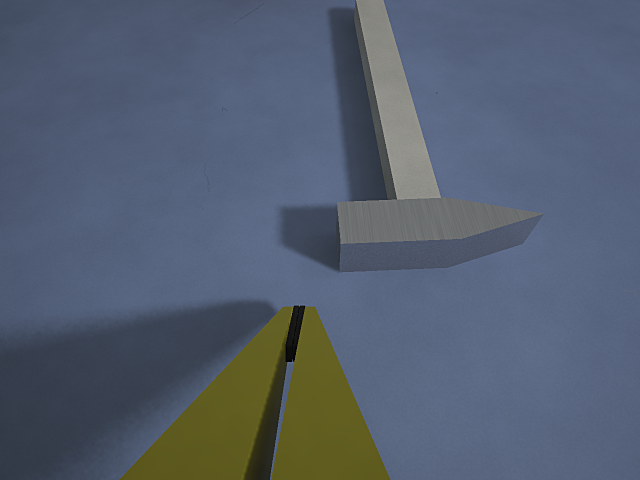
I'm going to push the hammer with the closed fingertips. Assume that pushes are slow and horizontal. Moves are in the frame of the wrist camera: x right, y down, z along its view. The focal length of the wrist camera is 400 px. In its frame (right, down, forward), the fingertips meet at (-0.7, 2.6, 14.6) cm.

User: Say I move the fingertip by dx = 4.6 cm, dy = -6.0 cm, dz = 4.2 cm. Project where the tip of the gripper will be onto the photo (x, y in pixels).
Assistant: (403, 168)

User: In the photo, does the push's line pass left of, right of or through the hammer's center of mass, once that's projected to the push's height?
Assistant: Left of it

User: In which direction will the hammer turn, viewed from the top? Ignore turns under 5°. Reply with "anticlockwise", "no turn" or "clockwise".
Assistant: clockwise

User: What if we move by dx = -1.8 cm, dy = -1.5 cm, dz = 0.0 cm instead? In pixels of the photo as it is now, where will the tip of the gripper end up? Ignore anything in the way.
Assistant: (250, 270)

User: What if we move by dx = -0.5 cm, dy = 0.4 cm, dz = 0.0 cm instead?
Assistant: (285, 323)

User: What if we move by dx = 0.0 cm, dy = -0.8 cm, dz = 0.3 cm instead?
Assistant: (300, 288)

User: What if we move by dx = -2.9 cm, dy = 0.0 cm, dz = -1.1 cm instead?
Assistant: (211, 317)
